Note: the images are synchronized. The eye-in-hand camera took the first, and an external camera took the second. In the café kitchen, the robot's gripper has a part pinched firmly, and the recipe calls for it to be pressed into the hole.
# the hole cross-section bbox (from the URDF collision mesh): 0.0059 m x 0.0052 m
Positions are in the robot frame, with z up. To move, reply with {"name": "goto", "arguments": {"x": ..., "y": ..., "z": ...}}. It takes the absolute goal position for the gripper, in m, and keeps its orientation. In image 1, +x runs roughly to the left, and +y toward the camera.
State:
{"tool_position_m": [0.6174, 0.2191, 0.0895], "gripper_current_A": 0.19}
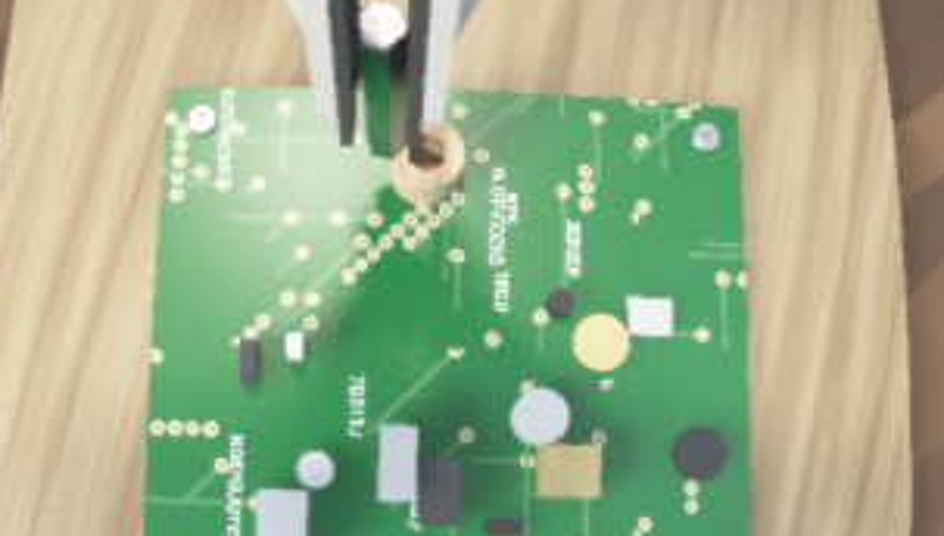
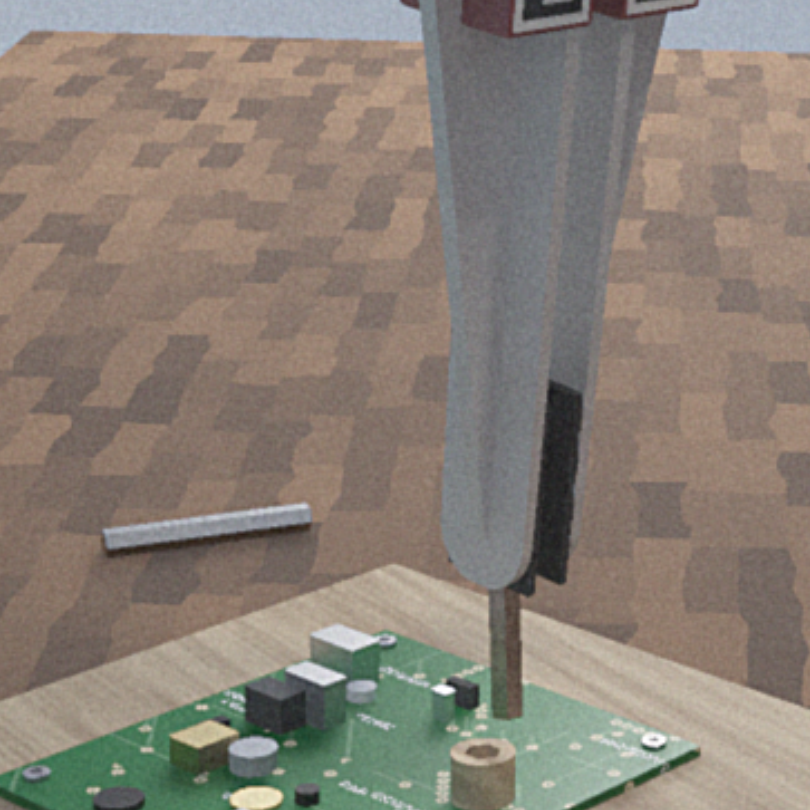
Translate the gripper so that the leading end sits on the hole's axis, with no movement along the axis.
{"name": "goto", "arguments": {"x": 0.6120, "y": 0.2190, "z": 0.0895}}

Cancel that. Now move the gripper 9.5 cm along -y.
{"name": "goto", "arguments": {"x": 0.6174, "y": 0.1241, "z": 0.0895}}
